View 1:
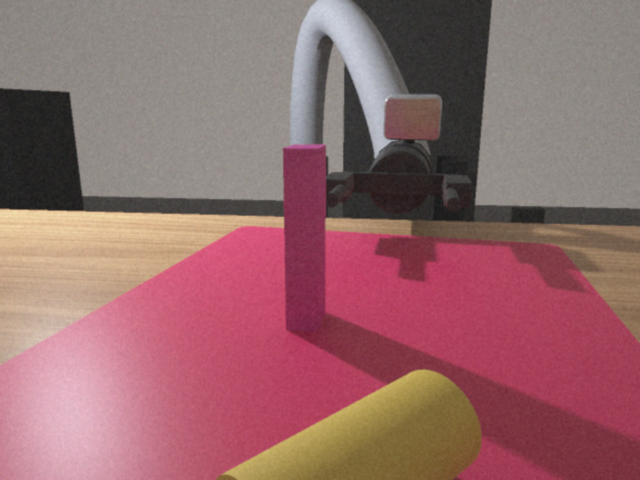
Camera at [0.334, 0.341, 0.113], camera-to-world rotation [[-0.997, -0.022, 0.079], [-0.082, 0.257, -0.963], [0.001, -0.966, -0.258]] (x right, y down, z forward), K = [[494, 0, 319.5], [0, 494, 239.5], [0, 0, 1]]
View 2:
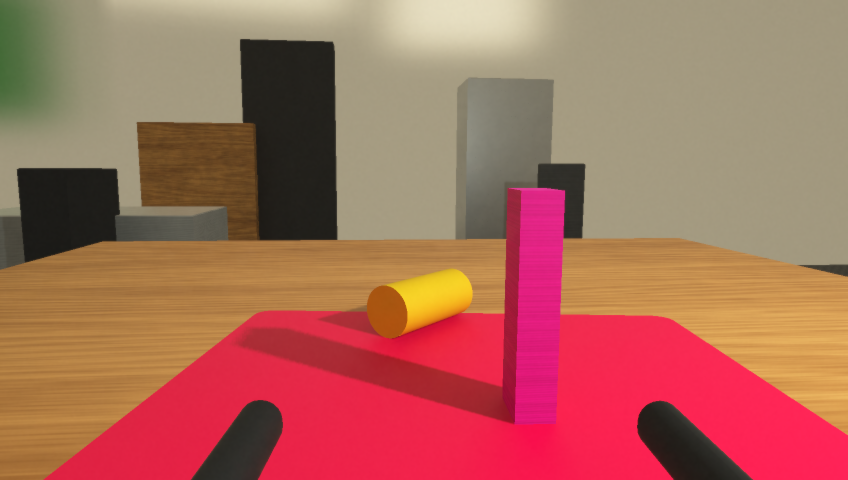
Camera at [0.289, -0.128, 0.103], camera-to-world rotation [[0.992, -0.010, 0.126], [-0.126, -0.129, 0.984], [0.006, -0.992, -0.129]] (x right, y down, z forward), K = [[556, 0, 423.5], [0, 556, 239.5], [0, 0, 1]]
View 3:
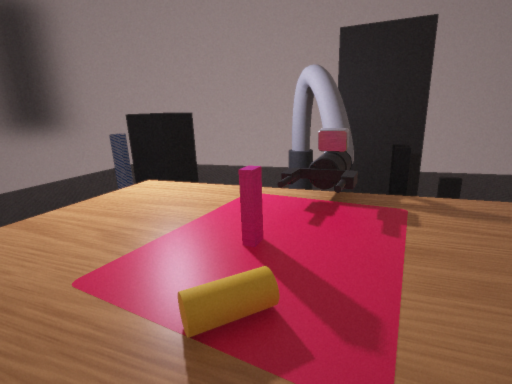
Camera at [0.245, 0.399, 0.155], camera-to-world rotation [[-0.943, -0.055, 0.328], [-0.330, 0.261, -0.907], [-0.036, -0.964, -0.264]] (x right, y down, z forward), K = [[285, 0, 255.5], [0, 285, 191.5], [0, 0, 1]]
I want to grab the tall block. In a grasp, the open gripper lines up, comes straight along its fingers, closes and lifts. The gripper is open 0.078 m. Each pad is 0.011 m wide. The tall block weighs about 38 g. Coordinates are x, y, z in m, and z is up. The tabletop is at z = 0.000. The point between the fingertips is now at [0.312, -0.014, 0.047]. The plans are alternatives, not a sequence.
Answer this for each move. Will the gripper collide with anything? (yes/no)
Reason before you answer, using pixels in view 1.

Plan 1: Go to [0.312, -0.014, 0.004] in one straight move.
Path of the gripper's tip: [391, 202] to [389, 259]
Height above the table: 0.047 m to 0.004 m
After 0.016 m, the body of the gripper hits the table at [399, 217].
Answer: yes

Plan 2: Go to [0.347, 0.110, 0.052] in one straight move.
Path of the gripper's tip: [391, 202] to [332, 238]
Height above the table: 0.047 m to 0.052 m
Nothing is in the way.
Answer: no
